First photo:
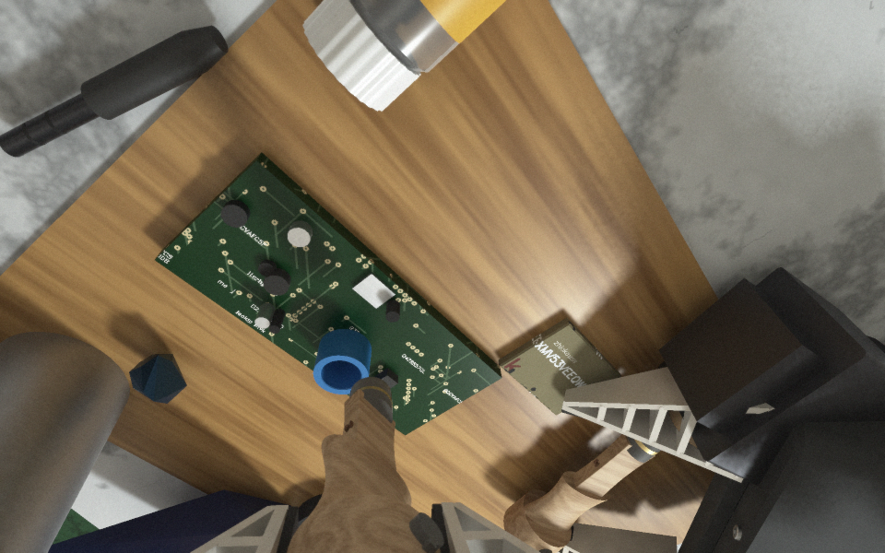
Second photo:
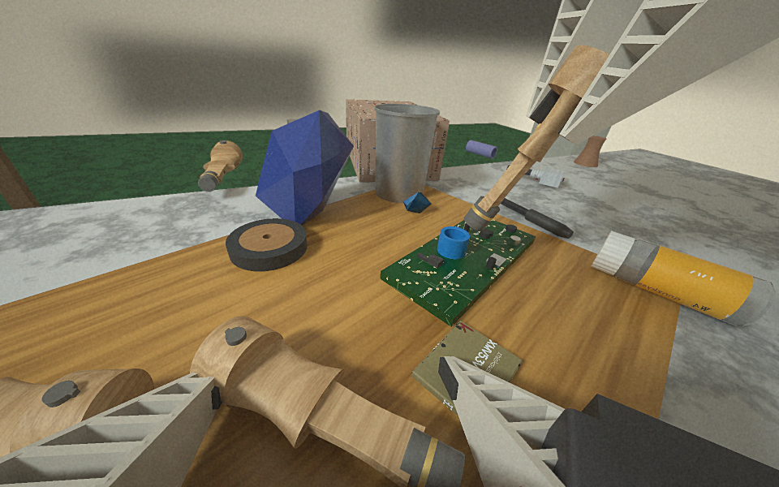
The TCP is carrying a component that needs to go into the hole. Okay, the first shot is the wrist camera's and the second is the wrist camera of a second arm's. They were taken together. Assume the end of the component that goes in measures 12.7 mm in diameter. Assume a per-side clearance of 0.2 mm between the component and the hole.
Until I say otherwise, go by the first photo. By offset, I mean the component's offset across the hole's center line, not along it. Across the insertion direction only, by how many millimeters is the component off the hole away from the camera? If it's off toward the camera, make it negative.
-6.1 mm
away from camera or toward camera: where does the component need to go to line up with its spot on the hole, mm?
away from camera, 6.1 mm
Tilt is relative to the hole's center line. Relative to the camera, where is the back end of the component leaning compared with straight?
Toward the camera
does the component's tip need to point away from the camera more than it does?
no
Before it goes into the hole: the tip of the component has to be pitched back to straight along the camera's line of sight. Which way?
Toward the lens
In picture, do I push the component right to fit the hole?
No
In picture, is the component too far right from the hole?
Yes
